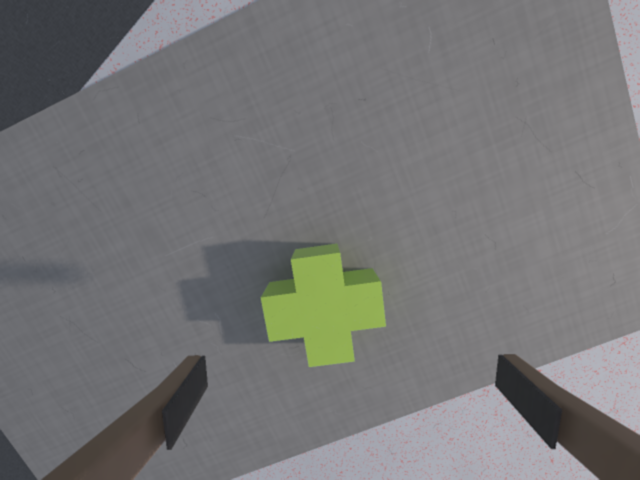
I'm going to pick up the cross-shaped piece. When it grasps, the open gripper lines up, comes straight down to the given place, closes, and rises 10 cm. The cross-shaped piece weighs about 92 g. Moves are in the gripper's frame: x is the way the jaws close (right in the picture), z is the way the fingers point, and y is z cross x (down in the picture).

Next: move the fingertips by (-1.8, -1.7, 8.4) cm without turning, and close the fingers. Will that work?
Yes.

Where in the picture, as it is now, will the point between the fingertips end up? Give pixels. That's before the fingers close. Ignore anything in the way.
(309, 264)

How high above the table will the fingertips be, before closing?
1.7 cm

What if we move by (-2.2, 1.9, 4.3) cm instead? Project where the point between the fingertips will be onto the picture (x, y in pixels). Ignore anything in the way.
(299, 350)

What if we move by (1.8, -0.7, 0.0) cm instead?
(403, 353)

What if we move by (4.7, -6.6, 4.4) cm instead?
(443, 183)

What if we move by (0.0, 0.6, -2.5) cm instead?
(359, 447)
